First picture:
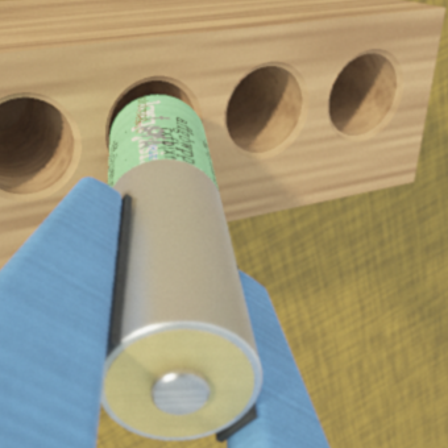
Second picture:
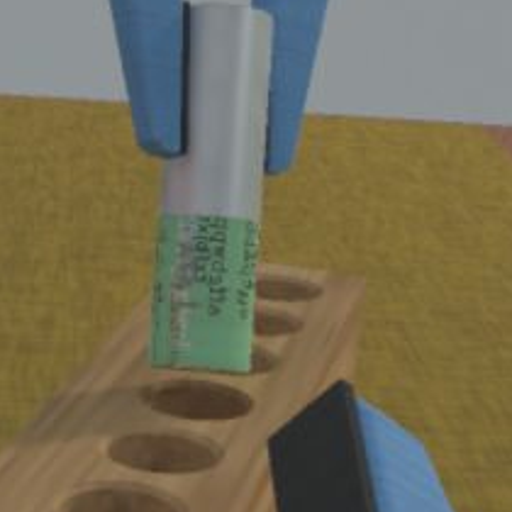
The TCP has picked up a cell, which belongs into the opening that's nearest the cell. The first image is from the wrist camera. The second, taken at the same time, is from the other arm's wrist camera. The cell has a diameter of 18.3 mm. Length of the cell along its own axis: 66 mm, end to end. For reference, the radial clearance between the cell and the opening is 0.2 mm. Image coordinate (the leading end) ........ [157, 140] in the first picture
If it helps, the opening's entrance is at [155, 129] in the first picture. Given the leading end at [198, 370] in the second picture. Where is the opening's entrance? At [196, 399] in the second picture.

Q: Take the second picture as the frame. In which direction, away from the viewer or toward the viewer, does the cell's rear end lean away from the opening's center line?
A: away
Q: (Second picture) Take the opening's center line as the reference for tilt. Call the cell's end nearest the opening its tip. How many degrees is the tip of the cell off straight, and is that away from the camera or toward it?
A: 21.0°, toward the camera
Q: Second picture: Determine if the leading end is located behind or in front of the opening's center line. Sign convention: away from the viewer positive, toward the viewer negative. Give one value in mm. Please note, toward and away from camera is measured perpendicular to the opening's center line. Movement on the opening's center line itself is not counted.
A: +1.6
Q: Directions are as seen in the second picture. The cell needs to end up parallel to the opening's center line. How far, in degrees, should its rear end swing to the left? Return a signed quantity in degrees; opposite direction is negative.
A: -1.1
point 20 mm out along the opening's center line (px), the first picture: [198, 162]
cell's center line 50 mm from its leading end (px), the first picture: [172, 302]
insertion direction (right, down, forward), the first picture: [-0.40, -0.45, 0.80]
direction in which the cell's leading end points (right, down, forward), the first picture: [-0.05, -0.57, 0.82]
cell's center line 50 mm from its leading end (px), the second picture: [217, 95]
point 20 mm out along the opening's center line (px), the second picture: [206, 293]
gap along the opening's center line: 5.0 mm
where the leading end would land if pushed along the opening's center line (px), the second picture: [195, 396]
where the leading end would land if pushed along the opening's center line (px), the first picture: [148, 133]
